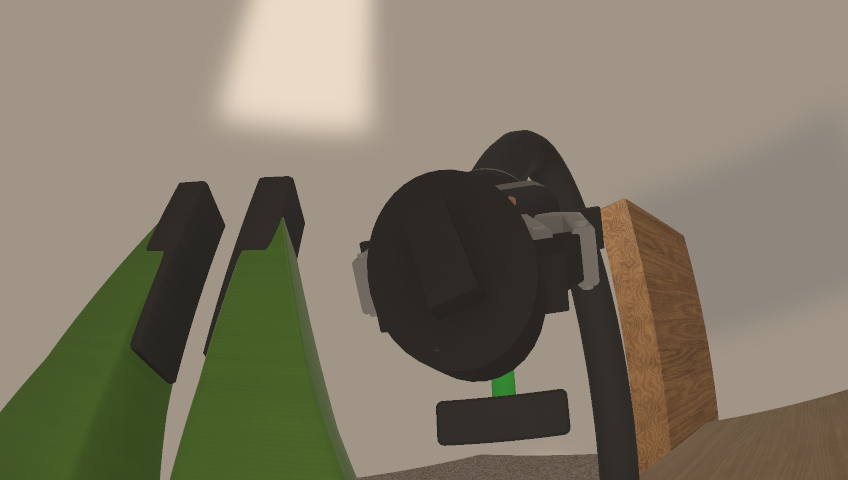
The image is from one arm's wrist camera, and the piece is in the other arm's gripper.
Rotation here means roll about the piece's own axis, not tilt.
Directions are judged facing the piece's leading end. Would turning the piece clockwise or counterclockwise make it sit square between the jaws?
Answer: Clockwise
